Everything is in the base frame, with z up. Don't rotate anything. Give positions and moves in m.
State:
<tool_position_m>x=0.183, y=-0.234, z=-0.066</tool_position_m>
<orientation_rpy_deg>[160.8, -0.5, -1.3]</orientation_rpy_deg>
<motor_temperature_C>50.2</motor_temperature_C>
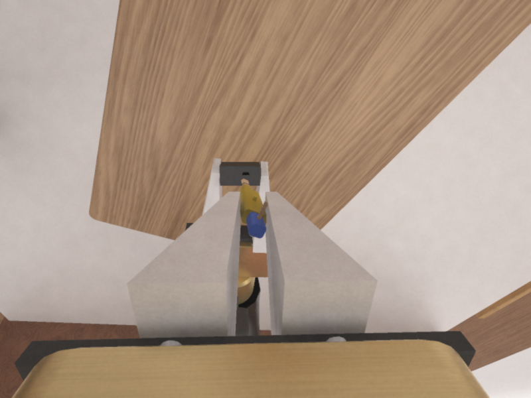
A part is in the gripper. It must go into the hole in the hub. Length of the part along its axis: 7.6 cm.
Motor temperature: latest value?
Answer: 50.2 C
